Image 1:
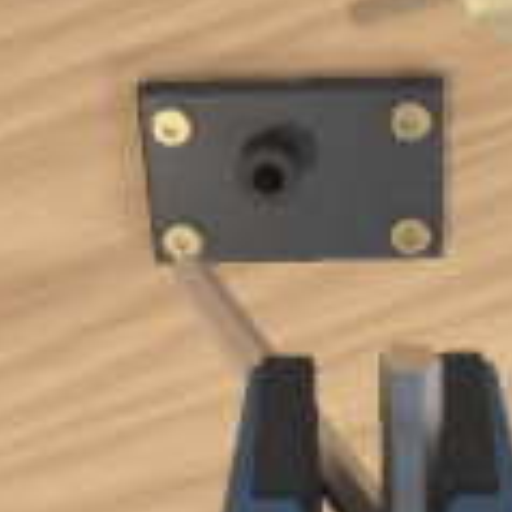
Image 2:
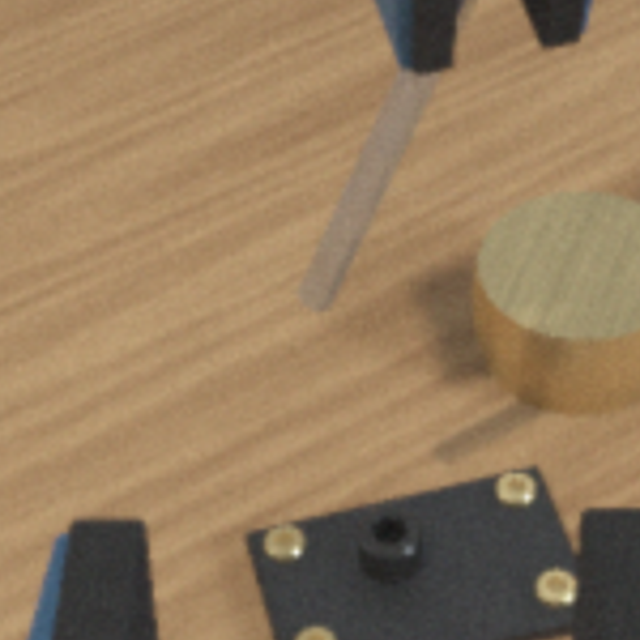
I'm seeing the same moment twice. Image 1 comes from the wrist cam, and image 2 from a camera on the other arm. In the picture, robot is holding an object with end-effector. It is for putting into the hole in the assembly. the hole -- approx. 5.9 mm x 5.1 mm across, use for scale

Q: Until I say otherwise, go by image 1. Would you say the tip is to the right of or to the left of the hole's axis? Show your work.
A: Tip at (186, 268), hole at (268, 179)
Gap along the axis ≈ 44.6 mm
Pushed straight in, it lands at (216, 135)
Its miss has a component of 58.5 px left
Scale that way ≈ 6.44 px/mm
Offset = 58.5 / 6.44 = 9.1 mm
Answer: left

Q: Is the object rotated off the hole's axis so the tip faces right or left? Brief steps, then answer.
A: Tip at (186, 268)
50 mm back along its center line: (342, 480)
If it were straight, that would be at (133, 508)
The difference has a component of 201.2 px right
At about 10.22 px/mm, that's 201.2 / 10.22 = 19.7 mm
Its back end leans asin(19.7 / 50) = 23° that way, so its tip points left
Answer: left

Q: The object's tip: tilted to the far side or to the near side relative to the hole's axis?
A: far side

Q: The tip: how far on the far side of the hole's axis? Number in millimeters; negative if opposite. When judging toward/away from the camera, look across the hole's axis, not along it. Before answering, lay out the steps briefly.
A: Image 1: tip at (186, 268), hole at (268, 179)
Image 2: tip at (312, 302), hole at (389, 530)
Let g be the gap along the axis, d the offset away from image 1's camera, and s the offset to the right in image 1
s ≈ -9.1 mm
In image 1 it looks 12.7 mm out along the axis: 0.41 g + 0.91 d + 0.05 s = 12.7
In image 2 it looks 31.8 mm out along the axis: 0.61 g - 0.79 d + 0.01 s = 31.8
Solving: g = 44.8 mm, d = -5.7 mm
Answer: -5.7

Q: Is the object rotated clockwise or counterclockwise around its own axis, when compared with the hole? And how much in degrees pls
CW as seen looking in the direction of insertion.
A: Unclear from this view: probably between 25 deg clockwise and 9 deg counterclockwise. I'd look again from closer, or from another side.
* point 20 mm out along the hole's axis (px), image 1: (261, 235)
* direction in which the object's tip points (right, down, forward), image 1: [-0.40, -0.47, 0.79]
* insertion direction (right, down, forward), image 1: [0.00, -0.52, 0.86]
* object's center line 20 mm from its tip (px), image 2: (364, 191)
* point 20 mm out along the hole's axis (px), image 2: (385, 446)
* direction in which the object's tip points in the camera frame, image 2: [-0.35, 0.66, 0.67]
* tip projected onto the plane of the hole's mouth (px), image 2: (329, 504)
